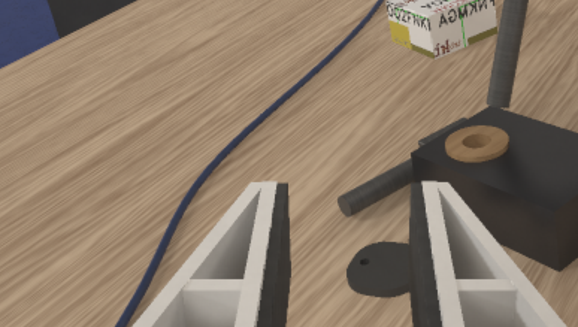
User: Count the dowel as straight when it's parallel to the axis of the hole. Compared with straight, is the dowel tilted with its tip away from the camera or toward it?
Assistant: It's tilted with its tip toward the camera.

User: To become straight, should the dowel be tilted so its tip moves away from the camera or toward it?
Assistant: It should be tilted so its tip moves away from the camera.

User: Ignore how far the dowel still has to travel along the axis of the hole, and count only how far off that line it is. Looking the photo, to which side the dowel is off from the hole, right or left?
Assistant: Right

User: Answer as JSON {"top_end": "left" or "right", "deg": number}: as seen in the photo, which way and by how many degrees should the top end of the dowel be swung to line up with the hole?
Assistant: {"top_end": "left", "deg": 16}

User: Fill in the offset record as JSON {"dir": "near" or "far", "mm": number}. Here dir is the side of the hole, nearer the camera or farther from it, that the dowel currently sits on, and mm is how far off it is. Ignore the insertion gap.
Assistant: {"dir": "far", "mm": 11.0}
